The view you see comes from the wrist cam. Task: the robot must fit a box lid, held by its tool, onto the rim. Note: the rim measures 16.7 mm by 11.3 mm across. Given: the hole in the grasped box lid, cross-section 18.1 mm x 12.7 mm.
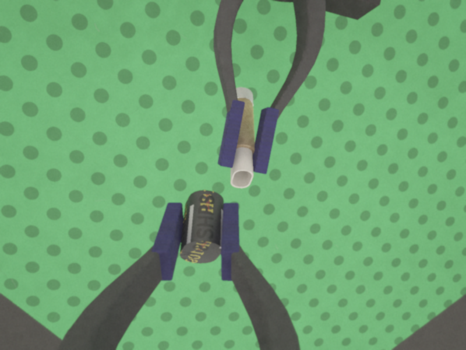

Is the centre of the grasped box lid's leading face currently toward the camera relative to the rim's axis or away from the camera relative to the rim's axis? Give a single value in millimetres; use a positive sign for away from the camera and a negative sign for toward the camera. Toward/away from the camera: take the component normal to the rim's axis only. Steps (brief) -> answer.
Leading end at (204, 202), rim at (241, 179)
Gap along the axis ≈ 22.3 mm
Pushed straight on, it lands at (206, 168)
Its miss has a component of 10.2 px toward the camera
Scale that way ≈ 1.14 px/mm
Offset = 10.2 / 1.14 = 8.9 mm
Answer: -8.9

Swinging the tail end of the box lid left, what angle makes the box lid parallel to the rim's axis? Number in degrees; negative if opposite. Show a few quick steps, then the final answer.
Leading end at (204, 202)
20 mm back along its center line: (201, 239)
If it were straight, that would be at (201, 239)
The difference has a component of 0.0 px right
At about 2.19 px/mm, that's 0.0 / 2.19 = 0.0 mm
Its tail end leans asin(0.0 / 20) = 0° that way
Answer: 0

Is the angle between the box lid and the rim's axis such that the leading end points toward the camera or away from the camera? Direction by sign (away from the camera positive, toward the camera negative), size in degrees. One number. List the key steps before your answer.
If it were straight, the box lid would be seen about 56° from end-on
It's seen about 56° from end-on
Its tail end leans 56 - 56 = 0°
Answer: 0

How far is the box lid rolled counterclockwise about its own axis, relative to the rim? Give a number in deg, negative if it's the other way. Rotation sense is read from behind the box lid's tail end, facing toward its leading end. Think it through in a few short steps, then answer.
Across its leading end, its midline runs from (187, 199) to (220, 206)
Matched to the rim, that would run from (186, 200) to (221, 204)
So it's rolled about 10° clockwise
Answer: -10

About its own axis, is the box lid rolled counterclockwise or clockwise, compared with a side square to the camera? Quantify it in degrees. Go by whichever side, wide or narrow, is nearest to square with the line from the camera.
Clockwise, 15 deg

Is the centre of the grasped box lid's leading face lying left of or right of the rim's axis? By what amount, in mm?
Left, 19.4 mm

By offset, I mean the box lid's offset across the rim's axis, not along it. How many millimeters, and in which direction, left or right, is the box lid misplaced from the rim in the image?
19.4 mm, left

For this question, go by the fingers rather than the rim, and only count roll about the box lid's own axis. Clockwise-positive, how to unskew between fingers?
-21°
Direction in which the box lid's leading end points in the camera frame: [0.00, -0.78, 0.62]
